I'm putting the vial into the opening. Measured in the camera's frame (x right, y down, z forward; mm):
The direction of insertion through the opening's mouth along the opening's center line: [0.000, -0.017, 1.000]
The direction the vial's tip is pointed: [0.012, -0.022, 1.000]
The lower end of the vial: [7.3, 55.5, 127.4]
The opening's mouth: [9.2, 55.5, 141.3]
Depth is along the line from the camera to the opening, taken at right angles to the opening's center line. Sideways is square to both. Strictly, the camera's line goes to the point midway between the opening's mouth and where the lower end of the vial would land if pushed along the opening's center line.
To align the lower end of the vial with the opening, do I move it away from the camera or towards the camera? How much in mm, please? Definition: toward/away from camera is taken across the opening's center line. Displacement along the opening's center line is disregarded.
0.5 mm away
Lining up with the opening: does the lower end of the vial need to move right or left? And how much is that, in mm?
1.8 mm right
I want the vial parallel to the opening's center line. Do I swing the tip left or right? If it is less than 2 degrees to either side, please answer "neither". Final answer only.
neither
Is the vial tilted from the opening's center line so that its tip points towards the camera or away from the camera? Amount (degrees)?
0 degrees
